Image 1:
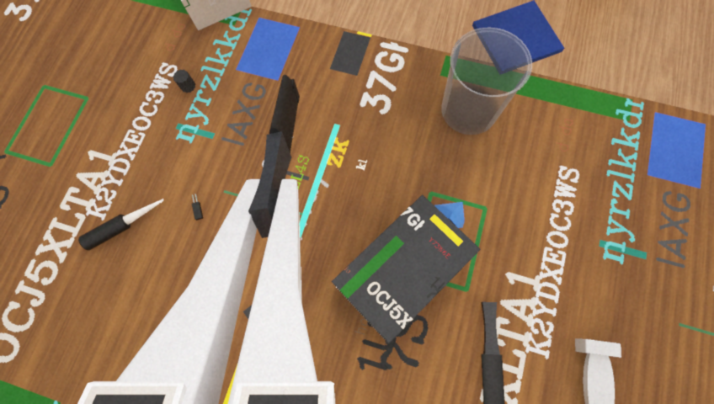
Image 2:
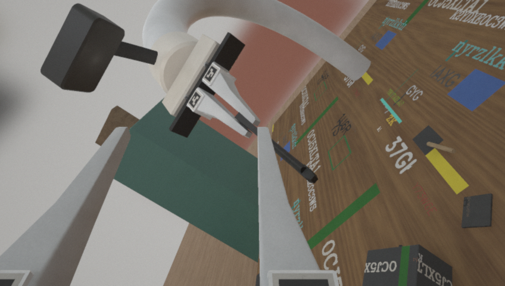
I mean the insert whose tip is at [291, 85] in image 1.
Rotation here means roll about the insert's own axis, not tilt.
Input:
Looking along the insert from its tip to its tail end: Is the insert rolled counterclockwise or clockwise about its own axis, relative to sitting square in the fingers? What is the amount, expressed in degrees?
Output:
11.6° clockwise
